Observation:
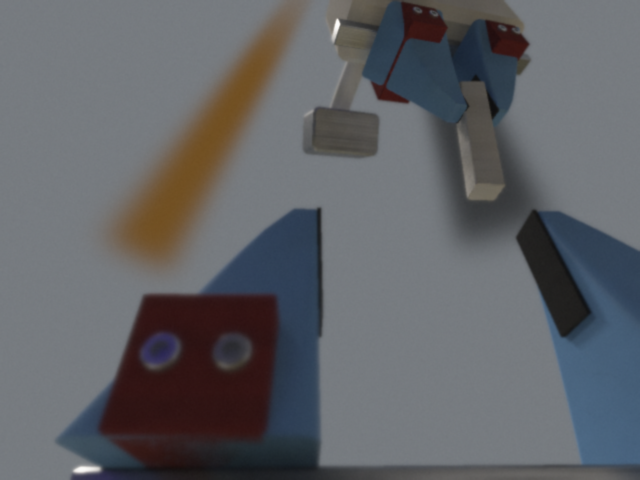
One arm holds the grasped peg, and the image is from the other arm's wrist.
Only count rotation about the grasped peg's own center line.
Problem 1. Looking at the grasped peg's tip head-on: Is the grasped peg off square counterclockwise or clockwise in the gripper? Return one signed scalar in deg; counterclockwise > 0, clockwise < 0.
18
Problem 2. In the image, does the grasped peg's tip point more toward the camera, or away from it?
toward
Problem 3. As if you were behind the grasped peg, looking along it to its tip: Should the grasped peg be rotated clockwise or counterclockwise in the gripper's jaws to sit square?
counterclockwise
